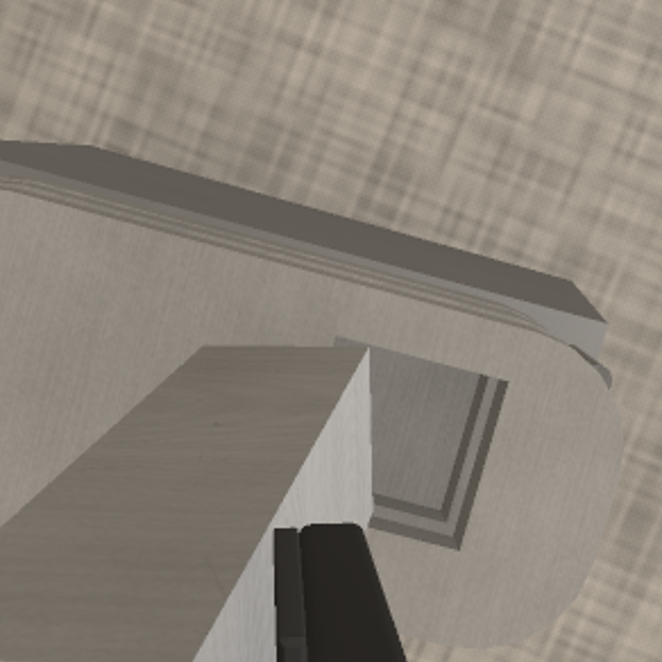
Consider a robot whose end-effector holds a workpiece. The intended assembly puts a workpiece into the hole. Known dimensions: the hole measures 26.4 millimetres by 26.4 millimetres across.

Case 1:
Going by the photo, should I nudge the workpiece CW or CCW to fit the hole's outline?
Nudge it 17° CW.
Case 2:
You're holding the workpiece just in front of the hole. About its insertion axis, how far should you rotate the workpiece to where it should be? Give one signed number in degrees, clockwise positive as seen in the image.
+17°
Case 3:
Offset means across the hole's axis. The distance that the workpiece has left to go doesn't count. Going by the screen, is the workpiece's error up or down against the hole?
The error is up on the screen.
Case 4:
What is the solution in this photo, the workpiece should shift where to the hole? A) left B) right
B
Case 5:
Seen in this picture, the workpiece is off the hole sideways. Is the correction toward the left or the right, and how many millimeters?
Toward the right, 16.5 mm
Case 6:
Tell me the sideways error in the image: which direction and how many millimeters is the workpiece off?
Left, 16.5 mm
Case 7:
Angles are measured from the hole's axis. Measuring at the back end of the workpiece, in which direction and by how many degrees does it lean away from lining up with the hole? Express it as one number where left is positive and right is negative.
+12°
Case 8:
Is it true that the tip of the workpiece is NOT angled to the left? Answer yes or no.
yes
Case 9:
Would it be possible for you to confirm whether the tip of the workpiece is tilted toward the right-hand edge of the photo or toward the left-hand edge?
It is tilted toward the right-hand edge.
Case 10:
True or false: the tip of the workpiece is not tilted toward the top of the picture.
False
